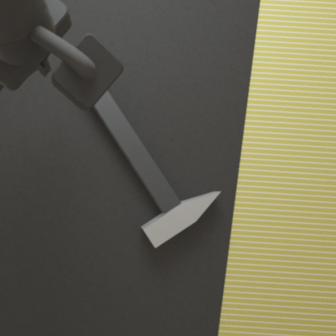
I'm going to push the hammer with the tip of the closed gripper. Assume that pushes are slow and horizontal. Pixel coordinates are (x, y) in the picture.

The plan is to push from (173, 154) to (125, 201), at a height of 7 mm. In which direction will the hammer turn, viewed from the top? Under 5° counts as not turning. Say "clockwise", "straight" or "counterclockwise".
counterclockwise
